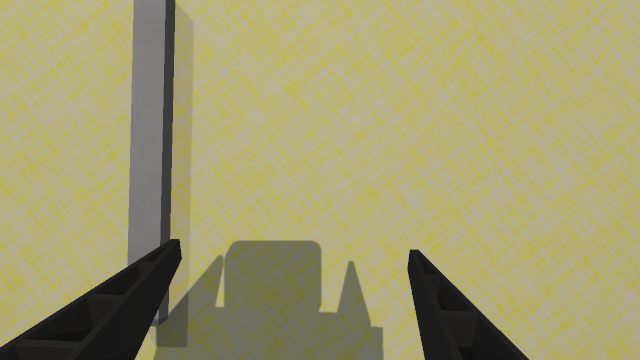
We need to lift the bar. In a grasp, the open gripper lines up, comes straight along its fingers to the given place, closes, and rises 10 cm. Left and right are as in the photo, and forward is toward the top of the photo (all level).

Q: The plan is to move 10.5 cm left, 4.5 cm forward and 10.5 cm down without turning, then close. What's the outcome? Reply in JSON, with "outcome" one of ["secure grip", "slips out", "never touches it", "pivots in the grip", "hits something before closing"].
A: {"outcome": "secure grip"}
